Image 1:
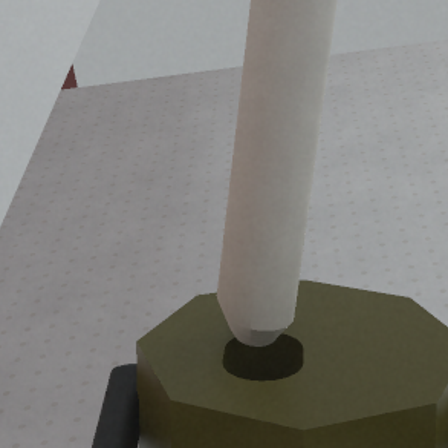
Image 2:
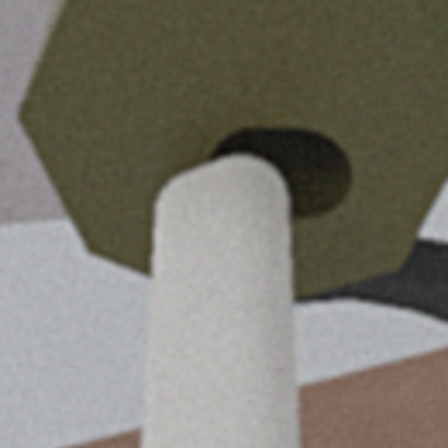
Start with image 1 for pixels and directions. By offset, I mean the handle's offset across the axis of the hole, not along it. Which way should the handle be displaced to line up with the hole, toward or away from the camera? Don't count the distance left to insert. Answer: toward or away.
toward

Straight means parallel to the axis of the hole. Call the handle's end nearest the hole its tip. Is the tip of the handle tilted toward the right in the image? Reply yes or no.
no

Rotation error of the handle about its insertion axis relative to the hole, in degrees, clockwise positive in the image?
-23

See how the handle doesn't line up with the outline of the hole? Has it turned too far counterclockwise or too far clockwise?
counterclockwise

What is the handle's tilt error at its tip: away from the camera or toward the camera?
The tip is off by 6° away from the camera.

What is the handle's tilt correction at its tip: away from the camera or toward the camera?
The tip needs 6° toward the camera.

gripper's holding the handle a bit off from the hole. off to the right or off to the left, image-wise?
to the left
